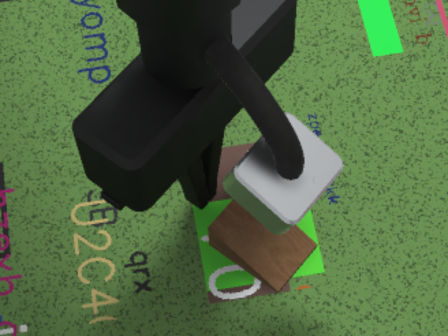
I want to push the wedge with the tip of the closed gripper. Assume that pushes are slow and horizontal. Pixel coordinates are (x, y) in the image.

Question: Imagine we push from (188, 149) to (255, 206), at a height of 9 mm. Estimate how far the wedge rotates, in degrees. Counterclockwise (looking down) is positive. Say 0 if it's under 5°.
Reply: -13
